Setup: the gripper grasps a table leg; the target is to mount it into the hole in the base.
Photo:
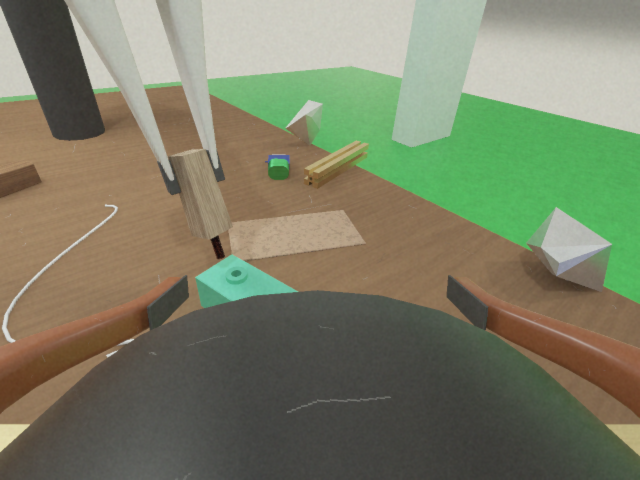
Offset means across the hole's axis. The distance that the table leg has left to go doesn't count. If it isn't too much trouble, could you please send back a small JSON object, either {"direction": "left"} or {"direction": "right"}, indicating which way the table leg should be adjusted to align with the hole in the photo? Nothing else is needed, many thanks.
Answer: {"direction": "right"}

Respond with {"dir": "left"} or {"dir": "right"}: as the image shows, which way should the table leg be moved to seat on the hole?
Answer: {"dir": "right"}

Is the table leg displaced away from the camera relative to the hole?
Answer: Yes

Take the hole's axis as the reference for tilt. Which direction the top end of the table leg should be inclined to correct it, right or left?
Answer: It should be inclined to the right.

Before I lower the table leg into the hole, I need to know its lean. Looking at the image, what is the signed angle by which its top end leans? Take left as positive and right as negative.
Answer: 9°

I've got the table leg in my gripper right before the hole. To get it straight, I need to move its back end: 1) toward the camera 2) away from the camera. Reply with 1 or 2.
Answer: 1

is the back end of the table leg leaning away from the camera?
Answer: yes
